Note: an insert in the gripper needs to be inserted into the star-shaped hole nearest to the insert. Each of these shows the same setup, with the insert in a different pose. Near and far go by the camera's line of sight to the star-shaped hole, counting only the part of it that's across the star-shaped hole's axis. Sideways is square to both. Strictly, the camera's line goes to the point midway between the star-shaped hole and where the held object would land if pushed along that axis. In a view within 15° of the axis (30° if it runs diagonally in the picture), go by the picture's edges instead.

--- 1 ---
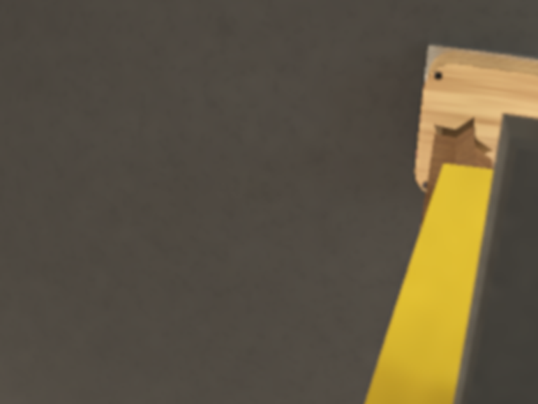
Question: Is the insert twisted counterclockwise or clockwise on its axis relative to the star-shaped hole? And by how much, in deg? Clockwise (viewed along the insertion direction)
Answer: 0°
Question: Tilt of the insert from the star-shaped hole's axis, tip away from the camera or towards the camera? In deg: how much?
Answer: 0°
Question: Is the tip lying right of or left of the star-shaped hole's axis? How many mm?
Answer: 0.0 mm
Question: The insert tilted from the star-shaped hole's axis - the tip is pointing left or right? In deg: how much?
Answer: 0°

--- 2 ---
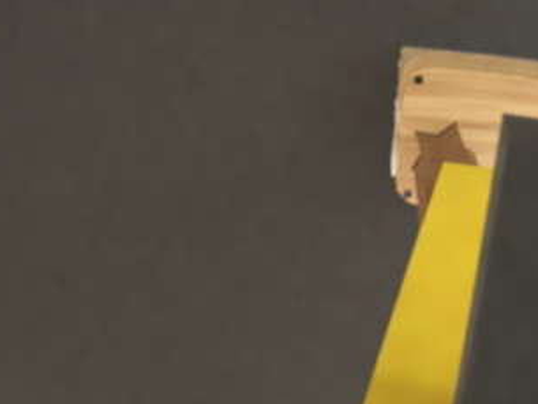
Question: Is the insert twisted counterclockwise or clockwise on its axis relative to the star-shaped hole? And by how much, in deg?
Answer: 0°
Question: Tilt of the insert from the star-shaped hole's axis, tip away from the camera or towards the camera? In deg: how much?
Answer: 0°
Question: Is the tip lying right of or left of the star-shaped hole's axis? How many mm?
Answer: 0.4 mm right
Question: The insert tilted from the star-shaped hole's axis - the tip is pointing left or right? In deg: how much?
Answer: 0°

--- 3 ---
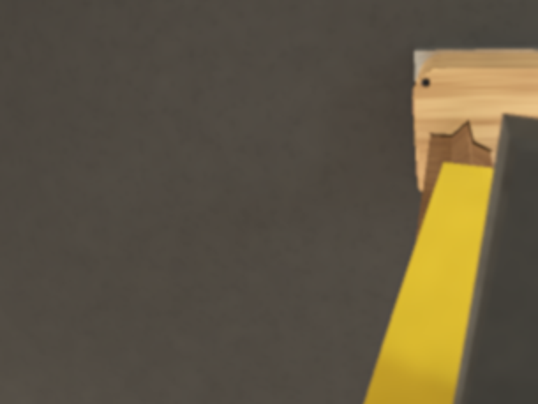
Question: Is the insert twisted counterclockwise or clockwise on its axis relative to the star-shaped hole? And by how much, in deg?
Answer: 0°
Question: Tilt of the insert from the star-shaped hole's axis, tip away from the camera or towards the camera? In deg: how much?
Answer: 0°
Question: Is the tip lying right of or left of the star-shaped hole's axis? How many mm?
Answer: 0.4 mm left
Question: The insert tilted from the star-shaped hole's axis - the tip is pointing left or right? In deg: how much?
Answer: 0°

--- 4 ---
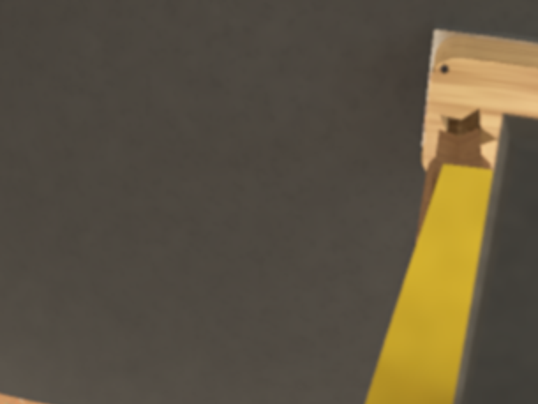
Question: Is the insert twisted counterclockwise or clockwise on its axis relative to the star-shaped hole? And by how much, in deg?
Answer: 10° clockwise
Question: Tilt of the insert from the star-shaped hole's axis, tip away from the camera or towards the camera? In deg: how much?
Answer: 9° away
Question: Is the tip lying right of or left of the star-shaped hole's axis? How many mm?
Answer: 2.3 mm left
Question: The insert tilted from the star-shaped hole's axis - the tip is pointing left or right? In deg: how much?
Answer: 0°

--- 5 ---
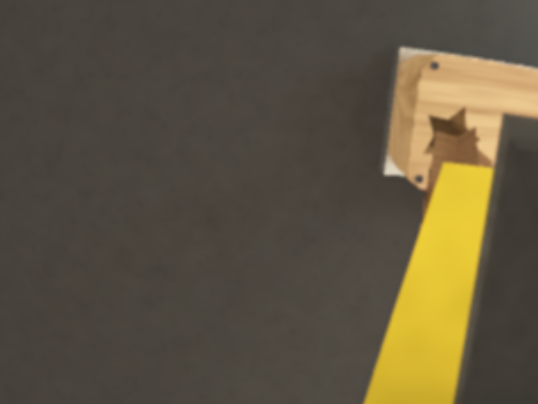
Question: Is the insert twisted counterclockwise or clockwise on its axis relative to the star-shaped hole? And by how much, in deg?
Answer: 0°
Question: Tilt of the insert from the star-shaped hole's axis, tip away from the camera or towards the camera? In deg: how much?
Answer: 15° away
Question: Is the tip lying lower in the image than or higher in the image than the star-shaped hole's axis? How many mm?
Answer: 5.0 mm lower
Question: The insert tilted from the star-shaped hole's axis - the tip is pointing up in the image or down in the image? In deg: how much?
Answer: 18° up
